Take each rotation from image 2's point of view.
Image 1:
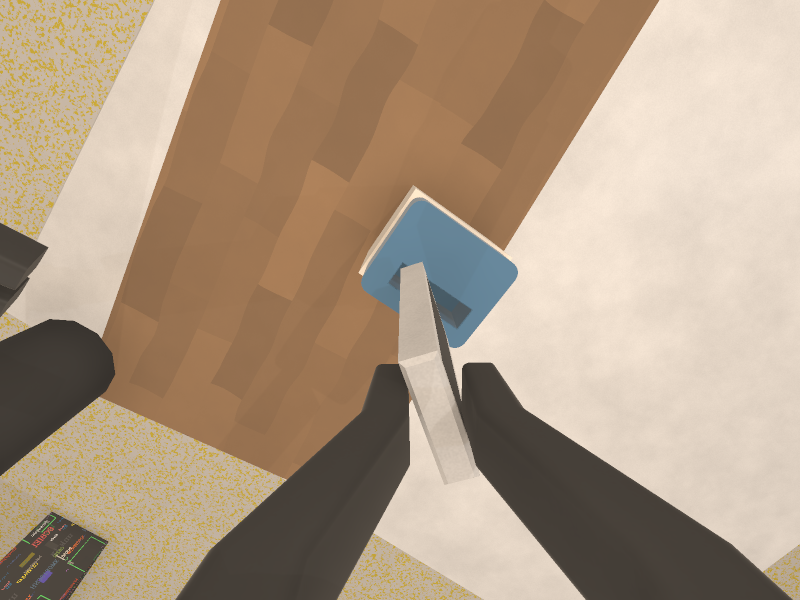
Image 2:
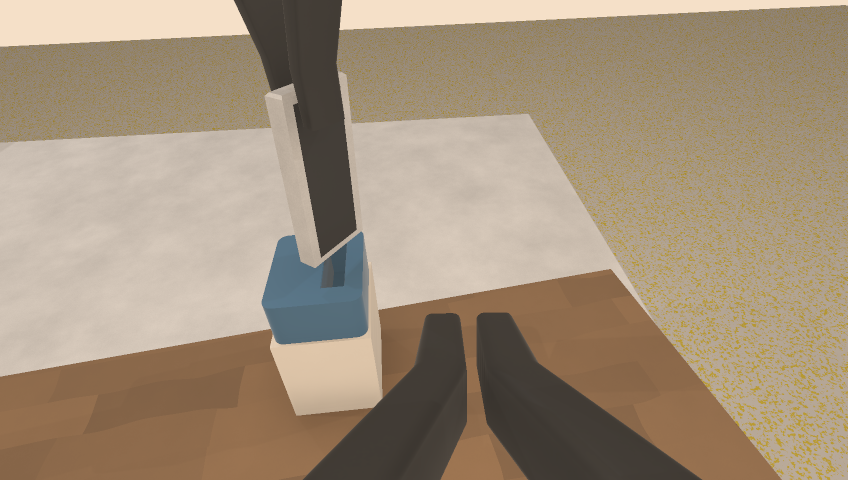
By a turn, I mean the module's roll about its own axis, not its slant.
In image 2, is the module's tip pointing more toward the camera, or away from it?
Away

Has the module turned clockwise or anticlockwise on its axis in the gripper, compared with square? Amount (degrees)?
Anticlockwise, 17°
